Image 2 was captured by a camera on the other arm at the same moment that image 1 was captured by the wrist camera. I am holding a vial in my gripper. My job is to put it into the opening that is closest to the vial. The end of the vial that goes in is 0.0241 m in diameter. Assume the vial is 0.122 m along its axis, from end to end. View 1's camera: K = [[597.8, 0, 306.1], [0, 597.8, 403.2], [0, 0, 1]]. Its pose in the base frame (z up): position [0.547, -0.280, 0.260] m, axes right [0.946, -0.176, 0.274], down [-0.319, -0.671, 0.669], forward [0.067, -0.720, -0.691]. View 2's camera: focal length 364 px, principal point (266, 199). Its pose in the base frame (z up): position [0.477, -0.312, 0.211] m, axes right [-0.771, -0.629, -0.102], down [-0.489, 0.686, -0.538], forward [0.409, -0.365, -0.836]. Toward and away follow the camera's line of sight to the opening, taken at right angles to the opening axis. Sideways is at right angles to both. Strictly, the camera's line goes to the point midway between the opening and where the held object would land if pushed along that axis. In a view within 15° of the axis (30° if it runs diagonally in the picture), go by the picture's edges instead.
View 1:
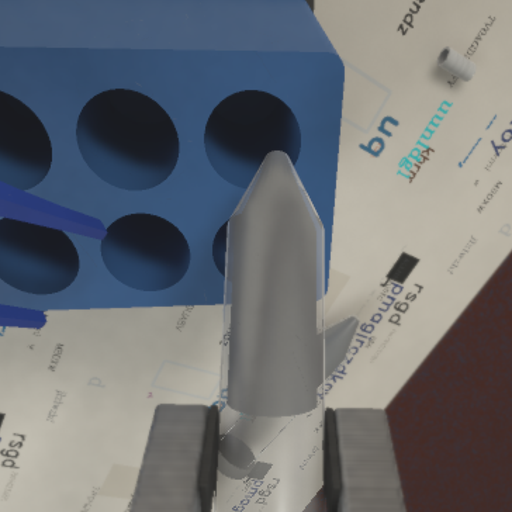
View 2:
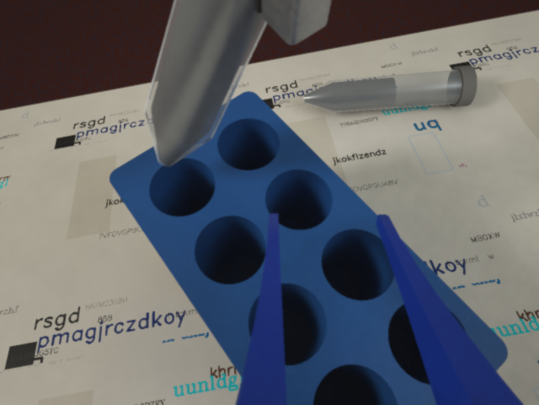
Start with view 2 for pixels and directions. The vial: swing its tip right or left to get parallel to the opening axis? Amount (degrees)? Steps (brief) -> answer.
Tip at (165, 160)
50 mm back along its center line: (208, 44)
If it were straight, that would be at (115, 56)
The difference has a component of 92.6 px right
At about 3.71 px/mm, that's 92.6 / 3.71 = 25.0 mm
Its rear end leans asin(25.0 / 50) = 30° that way, so its tip points left
So: 30° right
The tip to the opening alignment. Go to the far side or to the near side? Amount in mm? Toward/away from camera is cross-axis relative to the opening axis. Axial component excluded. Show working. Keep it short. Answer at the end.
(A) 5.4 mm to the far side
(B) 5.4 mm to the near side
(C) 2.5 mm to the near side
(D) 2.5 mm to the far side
View 2: tip at (165, 160), opening at (182, 186)
View 1: tip at (277, 158), opening at (253, 142)
Let g be the gap along the axis, d the offset away from view 2's camera, and s the offset to the right in view 2
s ≈ -1.6 mm
In view 2 it looks 11.3 mm out along the axis: 0.51 g + 0.86 d + 0.01 s = 11.3
In view 1 it looks 5.6 mm across the axis (right is positive): 0.95 d - 0.32 s = 5.6
Solving: g = 13.2 mm, d = 5.4 mm
So: B
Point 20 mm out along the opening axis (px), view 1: (257, 171)
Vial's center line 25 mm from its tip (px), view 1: (275, 242)
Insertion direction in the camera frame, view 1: [-0.12, -0.69, 0.72]
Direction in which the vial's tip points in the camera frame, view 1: [0.00, -0.96, 0.30]
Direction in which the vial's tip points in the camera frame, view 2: [-0.44, 0.59, 0.68]
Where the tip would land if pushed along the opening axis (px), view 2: (173, 177)
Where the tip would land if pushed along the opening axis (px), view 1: (273, 140)
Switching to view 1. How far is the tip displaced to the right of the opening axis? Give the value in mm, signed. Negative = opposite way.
5.5
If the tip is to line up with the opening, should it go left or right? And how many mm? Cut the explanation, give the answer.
5.5 mm left
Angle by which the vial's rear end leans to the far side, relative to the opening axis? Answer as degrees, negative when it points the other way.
28
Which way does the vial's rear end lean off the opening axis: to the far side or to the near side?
Far side
